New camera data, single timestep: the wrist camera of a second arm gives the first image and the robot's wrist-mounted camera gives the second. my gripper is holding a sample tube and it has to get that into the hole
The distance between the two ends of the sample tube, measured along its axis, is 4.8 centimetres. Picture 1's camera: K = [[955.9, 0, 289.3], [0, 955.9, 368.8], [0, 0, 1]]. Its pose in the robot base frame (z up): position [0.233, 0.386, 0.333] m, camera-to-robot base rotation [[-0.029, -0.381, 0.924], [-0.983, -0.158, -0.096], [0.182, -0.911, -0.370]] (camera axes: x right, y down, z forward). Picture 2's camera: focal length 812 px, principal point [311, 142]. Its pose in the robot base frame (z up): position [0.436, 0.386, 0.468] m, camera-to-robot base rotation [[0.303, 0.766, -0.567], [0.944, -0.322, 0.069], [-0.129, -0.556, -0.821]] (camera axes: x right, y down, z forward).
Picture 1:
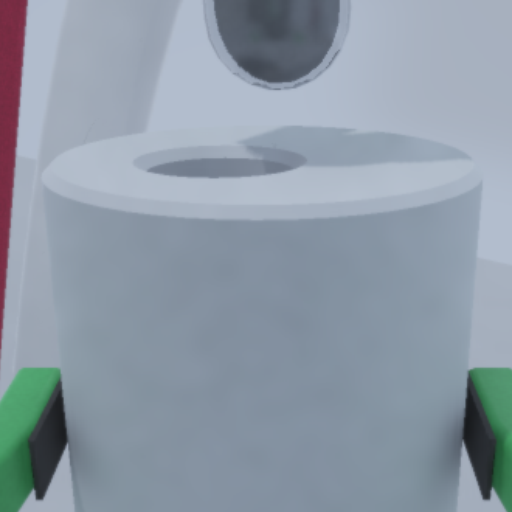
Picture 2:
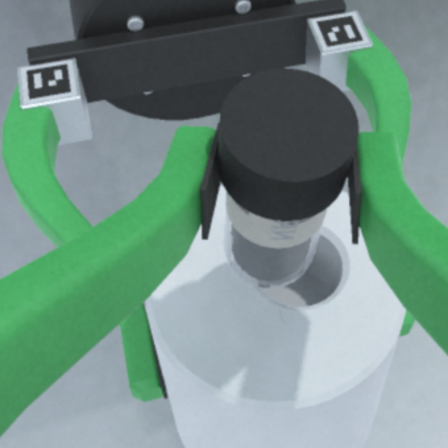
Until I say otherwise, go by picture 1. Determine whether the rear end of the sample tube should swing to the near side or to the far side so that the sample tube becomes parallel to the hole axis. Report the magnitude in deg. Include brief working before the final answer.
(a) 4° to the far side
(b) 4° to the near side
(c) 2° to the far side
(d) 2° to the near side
If it were straight, the sample tube would be seen about 83° from end-on
It's seen about 87° from end-on
Its rear end leans 87 - 83 = 4° to the far side, so its tip points to the near side
So: b

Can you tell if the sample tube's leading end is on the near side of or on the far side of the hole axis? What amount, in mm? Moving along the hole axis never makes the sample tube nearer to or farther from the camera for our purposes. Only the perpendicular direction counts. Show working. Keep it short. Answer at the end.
Picture 1: tip at [282, 88], hole at [220, 160]
Picture 2: tip at [266, 261], hole at [299, 263]
Let g be the gap along the axis, d the offset away from picture 1's camera, and s the offset to the right in picture 1
s ≈ 8.0 mm
In picture 1 it looks 8.7 mm out along the axis: 0.98 g + 0.18 d - 0.01 s = 8.7
In picture 2 it looks -0.1 mm out along the axis: 0.49 g - 0.82 d - 0.31 s = -0.1
Solving: g = 8.6 mm, d = 2.2 mm
So: 2.2 mm to the far side

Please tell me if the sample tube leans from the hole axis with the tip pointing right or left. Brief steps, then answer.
Tip at [282, 88]
10 mm back along its center line: [277, 3]
If it were straight, that would be at [282, 3]
The difference has a component of 4.9 px left
At about 8.2 px/mm, that's 4.9 / 8.2 = 0.6 mm
Its rear end leans asin(0.6 / 10) = 3° that way, so its tip points right
So: right
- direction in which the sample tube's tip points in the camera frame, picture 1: [0.06, 0.94, 0.32]
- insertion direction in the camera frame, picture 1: [0.00, 0.92, 0.39]
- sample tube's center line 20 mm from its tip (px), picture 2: [274, 213]
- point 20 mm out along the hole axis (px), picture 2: [302, 213]
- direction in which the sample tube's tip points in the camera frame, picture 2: [-0.12, 0.57, 0.81]
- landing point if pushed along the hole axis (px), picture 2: [266, 281]
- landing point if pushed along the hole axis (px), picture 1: [282, 156]

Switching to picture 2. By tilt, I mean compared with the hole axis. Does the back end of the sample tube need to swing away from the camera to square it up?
Yes

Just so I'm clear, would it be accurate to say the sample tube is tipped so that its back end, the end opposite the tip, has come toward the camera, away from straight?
Yes
